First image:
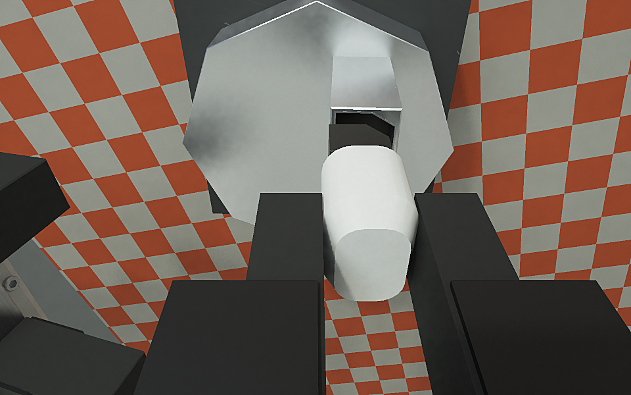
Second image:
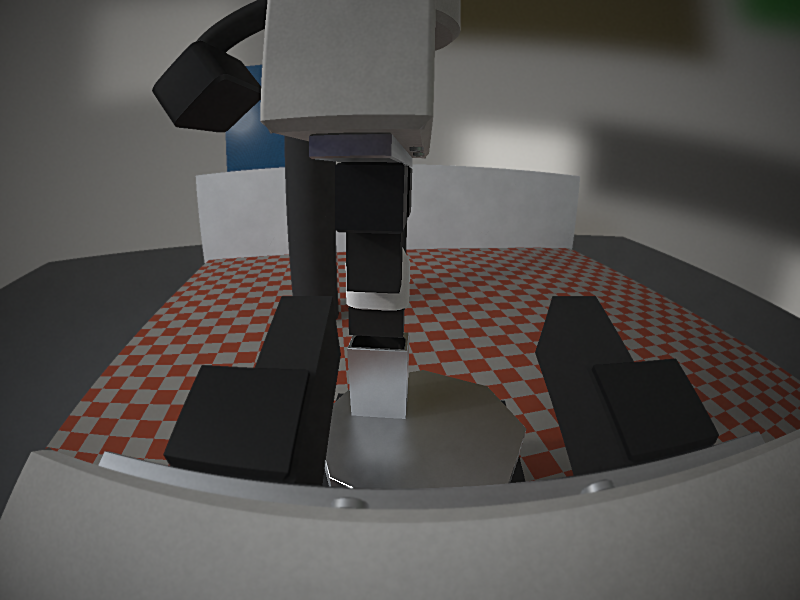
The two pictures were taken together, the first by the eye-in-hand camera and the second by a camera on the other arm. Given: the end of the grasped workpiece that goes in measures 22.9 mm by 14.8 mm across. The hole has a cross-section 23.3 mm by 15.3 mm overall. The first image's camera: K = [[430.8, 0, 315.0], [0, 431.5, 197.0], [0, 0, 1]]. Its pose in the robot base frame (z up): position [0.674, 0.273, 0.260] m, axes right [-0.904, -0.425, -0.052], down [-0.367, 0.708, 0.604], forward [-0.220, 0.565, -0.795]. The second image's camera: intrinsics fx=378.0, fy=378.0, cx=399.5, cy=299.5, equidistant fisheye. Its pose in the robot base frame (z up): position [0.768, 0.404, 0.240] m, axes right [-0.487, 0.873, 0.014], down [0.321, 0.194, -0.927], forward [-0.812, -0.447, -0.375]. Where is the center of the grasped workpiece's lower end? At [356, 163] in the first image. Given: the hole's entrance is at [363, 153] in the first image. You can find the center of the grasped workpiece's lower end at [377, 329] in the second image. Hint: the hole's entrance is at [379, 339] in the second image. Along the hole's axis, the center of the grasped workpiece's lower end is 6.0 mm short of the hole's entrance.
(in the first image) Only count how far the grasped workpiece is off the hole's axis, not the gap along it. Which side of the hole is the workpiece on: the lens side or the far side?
the lens side
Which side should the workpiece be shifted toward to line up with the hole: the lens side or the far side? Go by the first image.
the far side
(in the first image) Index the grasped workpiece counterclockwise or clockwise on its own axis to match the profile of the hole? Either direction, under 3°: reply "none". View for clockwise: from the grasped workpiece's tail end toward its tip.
none
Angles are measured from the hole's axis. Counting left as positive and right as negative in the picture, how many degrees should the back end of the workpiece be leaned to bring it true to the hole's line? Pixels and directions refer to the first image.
3°
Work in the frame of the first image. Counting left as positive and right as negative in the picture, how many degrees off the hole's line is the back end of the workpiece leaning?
-3°
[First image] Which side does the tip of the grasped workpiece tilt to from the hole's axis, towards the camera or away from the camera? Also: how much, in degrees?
Towards, 1°
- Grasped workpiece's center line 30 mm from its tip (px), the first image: [368, 244]
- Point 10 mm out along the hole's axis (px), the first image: [364, 173]
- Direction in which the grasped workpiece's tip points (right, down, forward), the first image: [0.00, -0.61, 0.79]
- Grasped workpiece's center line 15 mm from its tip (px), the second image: [378, 297]
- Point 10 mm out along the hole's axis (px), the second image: [379, 319]
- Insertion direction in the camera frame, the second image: [-0.01, 0.93, 0.37]
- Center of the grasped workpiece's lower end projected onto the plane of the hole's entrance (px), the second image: [377, 341]
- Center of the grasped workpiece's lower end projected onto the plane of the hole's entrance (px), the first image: [356, 151]
